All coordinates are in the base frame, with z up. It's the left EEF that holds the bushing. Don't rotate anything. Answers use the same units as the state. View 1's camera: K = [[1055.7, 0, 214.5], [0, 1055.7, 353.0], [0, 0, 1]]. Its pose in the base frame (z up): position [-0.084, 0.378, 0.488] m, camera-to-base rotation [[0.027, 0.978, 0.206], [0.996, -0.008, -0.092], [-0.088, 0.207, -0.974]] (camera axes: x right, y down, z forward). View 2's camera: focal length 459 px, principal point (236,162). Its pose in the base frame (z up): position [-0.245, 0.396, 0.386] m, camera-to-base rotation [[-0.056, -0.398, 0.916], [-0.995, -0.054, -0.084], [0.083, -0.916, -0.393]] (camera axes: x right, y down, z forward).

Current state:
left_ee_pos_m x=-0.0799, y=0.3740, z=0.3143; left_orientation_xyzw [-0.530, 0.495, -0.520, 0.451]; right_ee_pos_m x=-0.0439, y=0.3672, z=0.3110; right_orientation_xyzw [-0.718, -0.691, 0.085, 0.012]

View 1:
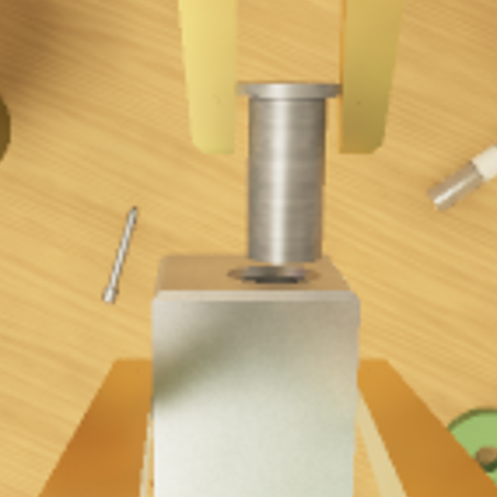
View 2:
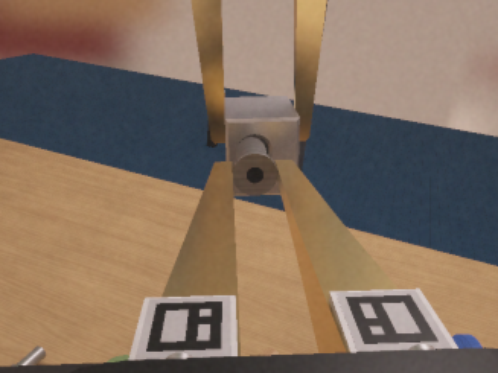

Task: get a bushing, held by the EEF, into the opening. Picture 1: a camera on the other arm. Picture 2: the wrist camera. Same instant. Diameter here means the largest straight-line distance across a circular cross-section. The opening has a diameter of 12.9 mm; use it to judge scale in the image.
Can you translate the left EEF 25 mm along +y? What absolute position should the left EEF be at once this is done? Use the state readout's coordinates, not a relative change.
x=-0.0799, y=0.3990, z=0.3143
